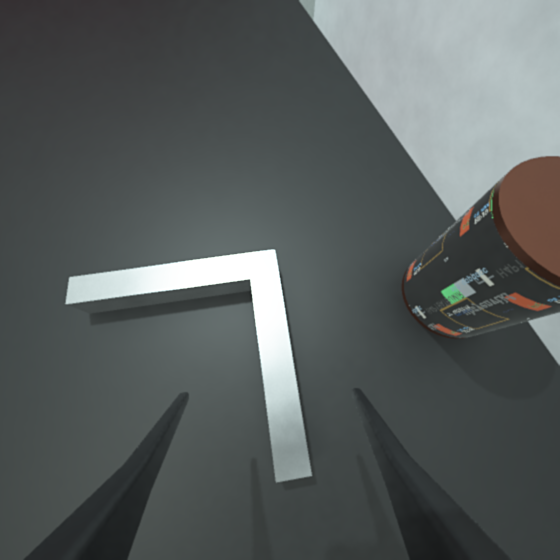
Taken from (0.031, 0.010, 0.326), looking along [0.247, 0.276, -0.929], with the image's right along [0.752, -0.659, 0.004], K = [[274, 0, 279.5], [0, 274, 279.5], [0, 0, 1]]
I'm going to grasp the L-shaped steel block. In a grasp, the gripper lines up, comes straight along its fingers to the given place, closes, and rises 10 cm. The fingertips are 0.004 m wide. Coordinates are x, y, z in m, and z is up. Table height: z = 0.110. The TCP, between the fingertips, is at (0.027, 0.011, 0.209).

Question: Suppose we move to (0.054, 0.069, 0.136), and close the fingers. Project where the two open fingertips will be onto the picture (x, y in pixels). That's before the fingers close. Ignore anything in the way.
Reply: (205, 301) and (293, 299)

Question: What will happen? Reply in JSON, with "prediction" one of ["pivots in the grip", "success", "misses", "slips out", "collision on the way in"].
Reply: {"prediction": "slips out"}

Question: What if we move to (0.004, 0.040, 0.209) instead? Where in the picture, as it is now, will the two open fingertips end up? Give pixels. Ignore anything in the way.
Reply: (99, 379) and (259, 375)

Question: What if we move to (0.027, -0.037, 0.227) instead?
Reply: (265, 535) and (490, 528)

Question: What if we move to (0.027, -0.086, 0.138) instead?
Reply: (332, 541) and (451, 538)
